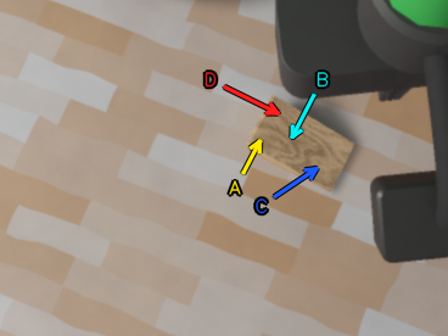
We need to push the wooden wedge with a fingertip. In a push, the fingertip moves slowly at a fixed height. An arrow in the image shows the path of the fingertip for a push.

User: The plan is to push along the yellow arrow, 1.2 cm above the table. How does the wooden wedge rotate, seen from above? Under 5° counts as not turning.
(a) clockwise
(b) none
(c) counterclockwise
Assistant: a
